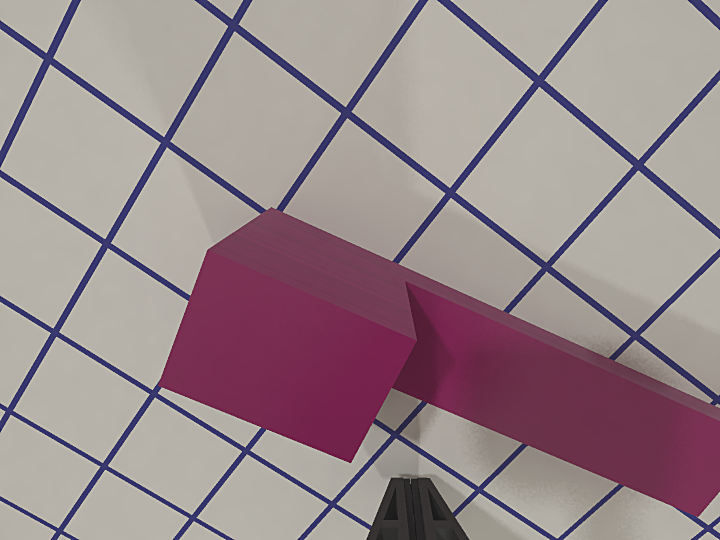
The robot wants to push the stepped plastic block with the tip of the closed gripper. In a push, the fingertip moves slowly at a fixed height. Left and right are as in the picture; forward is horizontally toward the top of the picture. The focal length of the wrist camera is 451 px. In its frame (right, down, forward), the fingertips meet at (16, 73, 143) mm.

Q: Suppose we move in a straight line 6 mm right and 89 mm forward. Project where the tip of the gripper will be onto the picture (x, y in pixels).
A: (442, 221)

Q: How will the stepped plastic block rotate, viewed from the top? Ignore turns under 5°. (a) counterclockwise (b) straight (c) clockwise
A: a
